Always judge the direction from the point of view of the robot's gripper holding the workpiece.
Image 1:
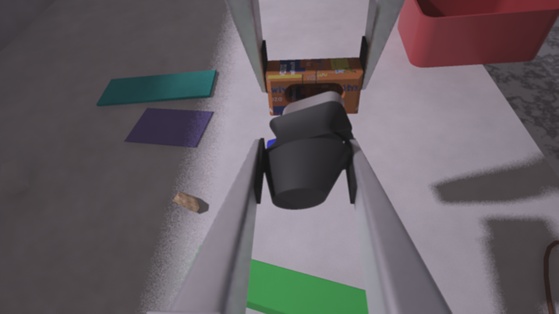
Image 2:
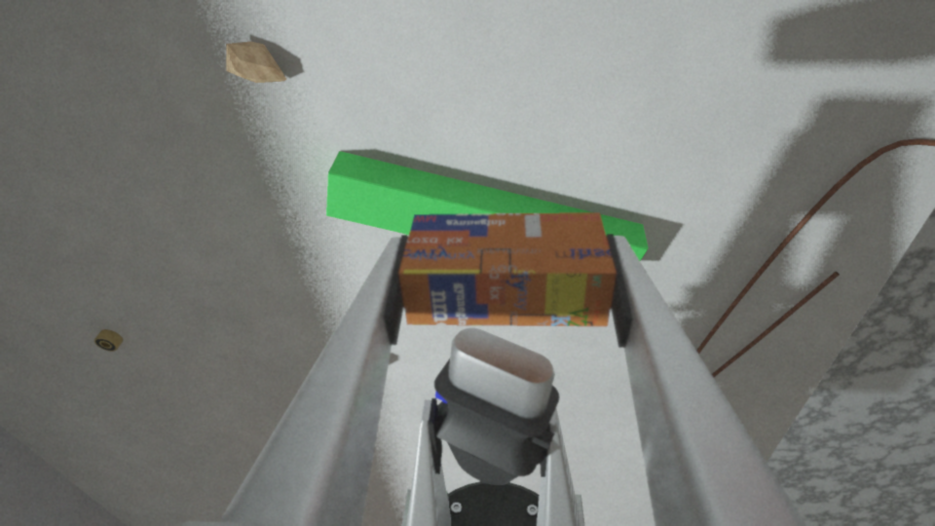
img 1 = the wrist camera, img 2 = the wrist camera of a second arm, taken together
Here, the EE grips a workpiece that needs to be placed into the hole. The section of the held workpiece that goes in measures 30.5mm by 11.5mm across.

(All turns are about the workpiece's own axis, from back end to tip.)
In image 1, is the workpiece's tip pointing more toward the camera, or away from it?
away
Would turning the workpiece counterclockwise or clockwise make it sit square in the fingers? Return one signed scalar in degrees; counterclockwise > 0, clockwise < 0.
-23
